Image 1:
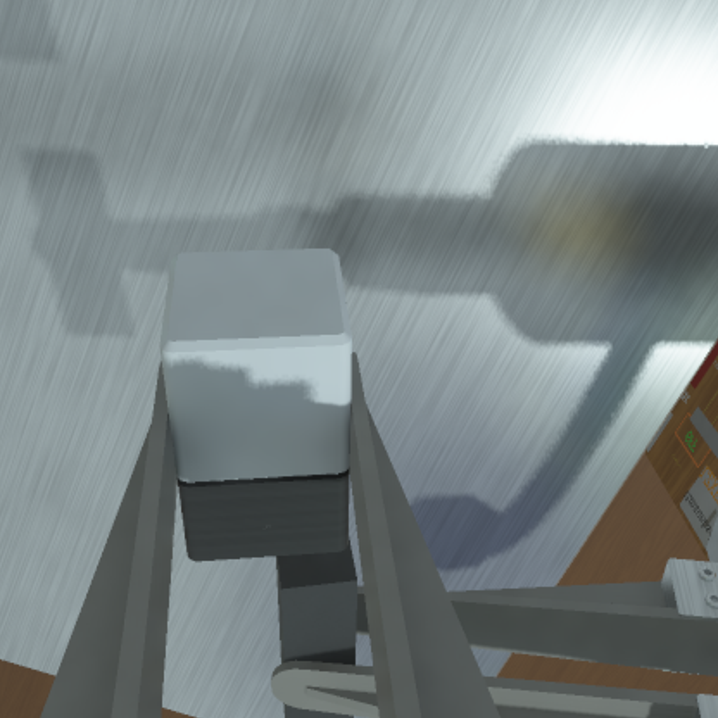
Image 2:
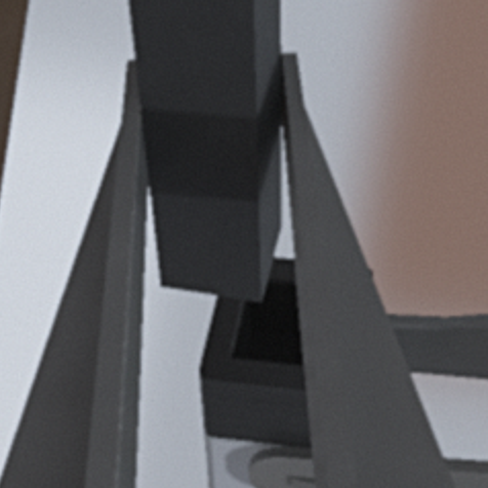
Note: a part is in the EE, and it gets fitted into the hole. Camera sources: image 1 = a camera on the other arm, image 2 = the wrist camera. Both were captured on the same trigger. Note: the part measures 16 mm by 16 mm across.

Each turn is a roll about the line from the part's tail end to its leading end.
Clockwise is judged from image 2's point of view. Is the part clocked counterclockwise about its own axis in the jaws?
No

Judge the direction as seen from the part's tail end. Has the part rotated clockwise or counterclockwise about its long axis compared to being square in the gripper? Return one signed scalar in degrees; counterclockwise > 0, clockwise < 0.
-15
